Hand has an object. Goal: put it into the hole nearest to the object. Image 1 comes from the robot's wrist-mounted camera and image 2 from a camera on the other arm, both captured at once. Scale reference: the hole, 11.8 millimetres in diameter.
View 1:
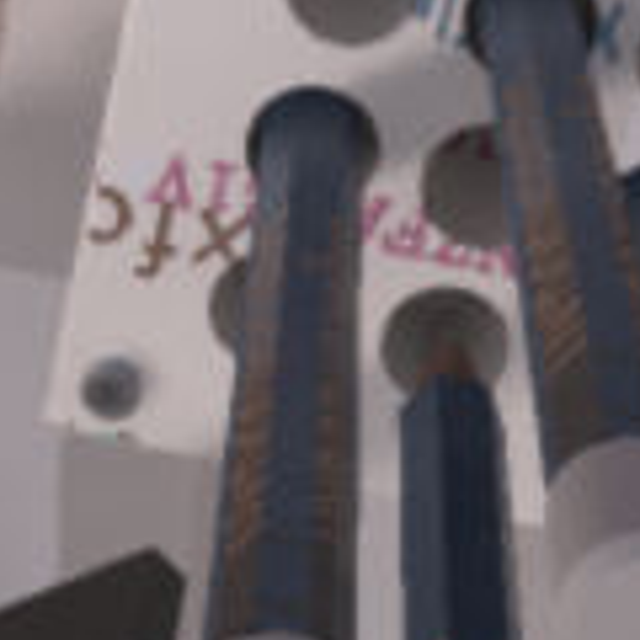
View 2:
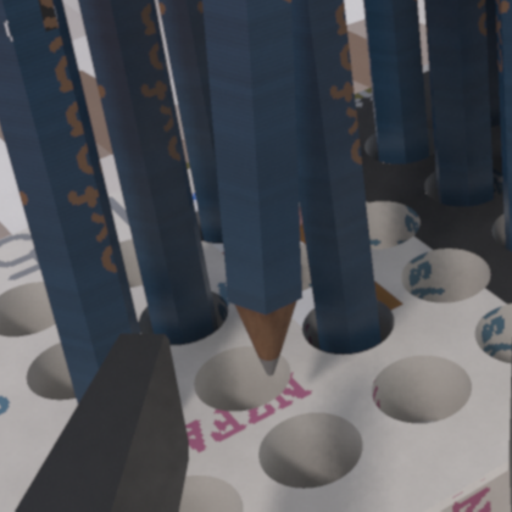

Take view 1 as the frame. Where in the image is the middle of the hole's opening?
[445, 346]
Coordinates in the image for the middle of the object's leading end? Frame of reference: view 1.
[447, 336]
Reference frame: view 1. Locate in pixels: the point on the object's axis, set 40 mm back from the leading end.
[462, 619]
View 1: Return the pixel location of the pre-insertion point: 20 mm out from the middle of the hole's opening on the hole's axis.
[451, 445]
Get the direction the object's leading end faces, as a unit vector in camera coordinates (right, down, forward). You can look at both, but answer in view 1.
[0.00, -0.43, 0.90]
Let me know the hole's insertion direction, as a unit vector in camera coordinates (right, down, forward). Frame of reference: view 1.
[0.00, -0.32, 0.95]
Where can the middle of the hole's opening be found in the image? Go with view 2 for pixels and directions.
[310, 449]
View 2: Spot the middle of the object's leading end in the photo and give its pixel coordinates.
[270, 372]
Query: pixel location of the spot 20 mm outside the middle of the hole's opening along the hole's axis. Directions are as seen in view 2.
[289, 309]
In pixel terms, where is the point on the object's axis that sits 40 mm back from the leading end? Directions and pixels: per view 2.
[251, 67]
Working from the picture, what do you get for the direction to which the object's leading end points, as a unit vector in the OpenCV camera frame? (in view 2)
[0.01, 0.81, 0.59]
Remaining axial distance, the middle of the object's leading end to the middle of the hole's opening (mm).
8.8 mm
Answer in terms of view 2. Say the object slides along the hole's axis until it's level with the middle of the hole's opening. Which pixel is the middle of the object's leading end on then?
[280, 430]
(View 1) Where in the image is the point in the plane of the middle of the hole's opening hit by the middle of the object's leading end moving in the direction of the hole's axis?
[445, 296]
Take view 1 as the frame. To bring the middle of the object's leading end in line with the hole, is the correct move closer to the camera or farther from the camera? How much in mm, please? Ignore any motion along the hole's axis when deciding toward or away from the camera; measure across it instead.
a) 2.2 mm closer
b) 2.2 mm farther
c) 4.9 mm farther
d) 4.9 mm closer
c
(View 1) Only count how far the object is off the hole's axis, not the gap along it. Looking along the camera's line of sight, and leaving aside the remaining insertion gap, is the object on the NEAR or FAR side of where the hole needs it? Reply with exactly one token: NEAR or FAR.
NEAR
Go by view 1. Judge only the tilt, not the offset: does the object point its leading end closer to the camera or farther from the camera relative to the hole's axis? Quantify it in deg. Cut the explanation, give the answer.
Closer, 7.0°
